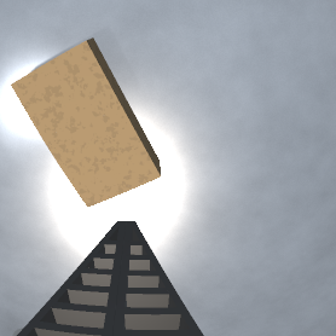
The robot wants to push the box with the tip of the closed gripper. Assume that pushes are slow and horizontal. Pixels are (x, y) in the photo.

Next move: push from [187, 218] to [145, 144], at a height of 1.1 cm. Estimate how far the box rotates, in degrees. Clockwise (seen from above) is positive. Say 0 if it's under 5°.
-16
